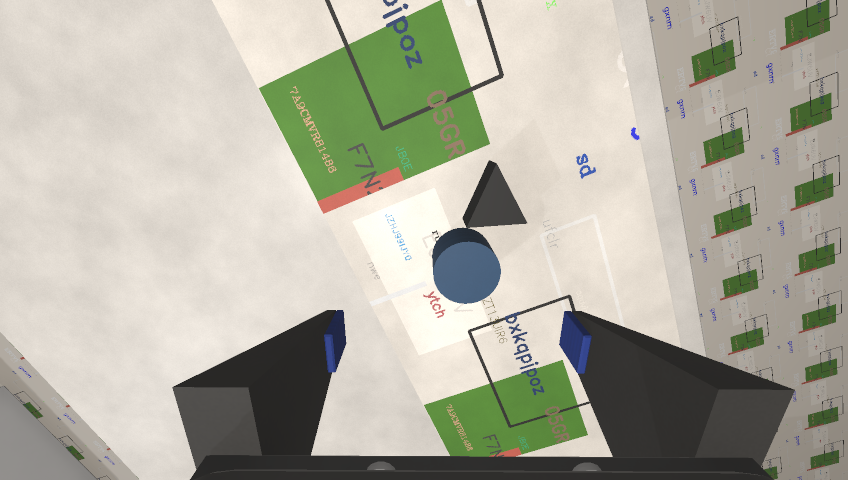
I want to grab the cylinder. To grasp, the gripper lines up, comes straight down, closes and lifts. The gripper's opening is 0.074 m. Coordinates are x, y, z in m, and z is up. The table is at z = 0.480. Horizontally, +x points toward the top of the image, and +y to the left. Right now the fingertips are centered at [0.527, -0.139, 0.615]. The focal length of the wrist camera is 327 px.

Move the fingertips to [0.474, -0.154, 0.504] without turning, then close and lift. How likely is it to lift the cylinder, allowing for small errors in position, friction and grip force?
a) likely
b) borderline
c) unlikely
c

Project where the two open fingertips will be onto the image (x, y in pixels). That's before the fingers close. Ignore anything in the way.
[407, 303] and [510, 303]

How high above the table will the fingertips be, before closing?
0.024 m

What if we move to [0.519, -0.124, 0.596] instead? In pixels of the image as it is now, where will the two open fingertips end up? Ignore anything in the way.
[318, 317] and [501, 318]

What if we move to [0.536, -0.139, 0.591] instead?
[357, 272] and [540, 273]

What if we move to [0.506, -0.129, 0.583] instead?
[341, 326] and [504, 327]

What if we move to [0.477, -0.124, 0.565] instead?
[344, 355] and [482, 355]

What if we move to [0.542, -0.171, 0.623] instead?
[438, 299] and [680, 300]

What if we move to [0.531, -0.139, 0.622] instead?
[339, 326] and [571, 327]
